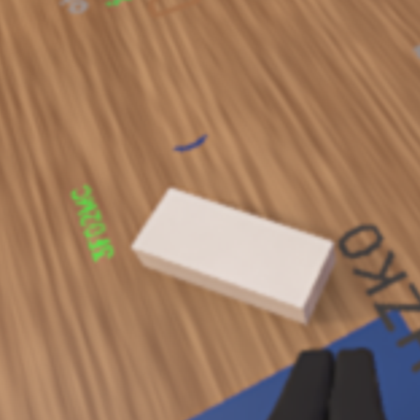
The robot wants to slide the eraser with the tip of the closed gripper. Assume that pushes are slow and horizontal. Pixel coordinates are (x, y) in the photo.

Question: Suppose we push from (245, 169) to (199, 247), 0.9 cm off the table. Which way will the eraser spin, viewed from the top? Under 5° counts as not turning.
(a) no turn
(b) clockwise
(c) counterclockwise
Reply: c
